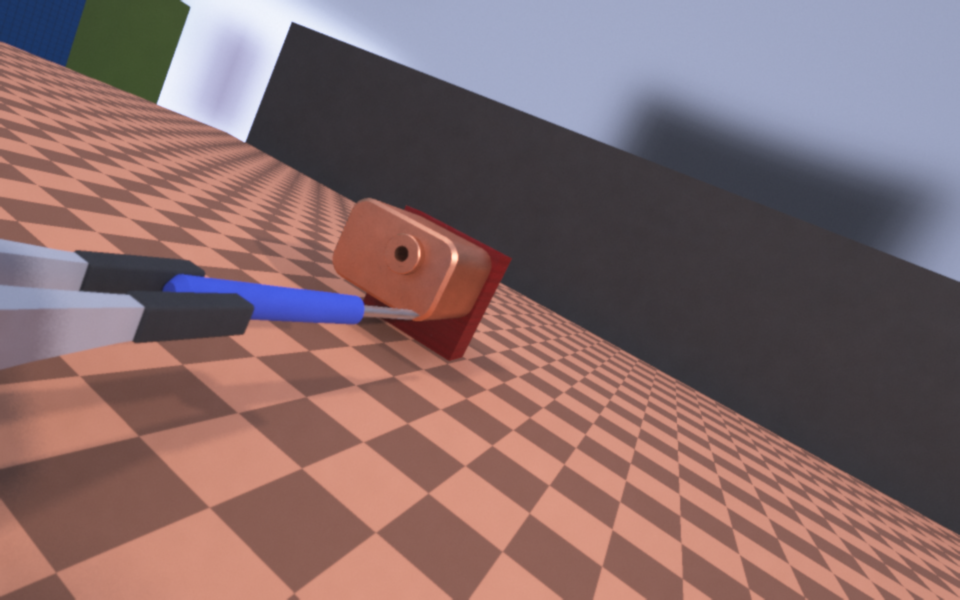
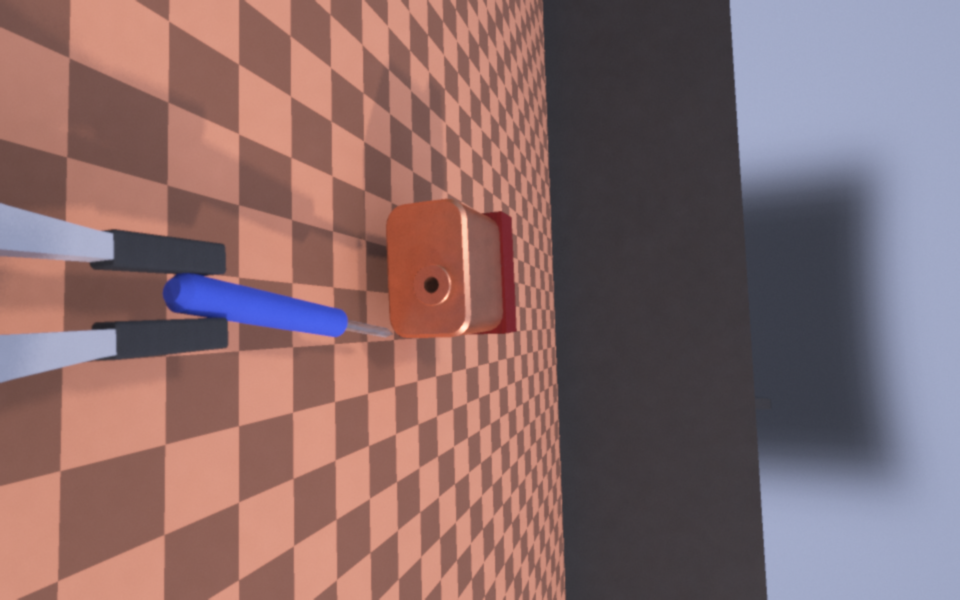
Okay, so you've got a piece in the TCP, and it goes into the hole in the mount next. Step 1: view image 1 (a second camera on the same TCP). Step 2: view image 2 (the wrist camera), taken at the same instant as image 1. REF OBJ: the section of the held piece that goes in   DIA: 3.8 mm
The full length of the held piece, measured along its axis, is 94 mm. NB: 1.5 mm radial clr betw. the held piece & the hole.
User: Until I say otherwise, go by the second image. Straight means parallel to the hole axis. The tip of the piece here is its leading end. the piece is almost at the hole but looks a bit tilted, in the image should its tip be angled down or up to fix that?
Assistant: its tip should be angled up.

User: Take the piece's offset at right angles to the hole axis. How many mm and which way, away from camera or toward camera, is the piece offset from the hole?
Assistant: 18.1 mm away from the camera.

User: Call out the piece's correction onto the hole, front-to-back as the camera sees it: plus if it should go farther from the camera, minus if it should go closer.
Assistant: -18.1 mm

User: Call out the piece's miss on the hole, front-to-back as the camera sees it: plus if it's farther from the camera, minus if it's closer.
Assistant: +18.1 mm

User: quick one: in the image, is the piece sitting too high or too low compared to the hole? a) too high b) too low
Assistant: b

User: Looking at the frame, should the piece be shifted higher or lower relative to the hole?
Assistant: Higher
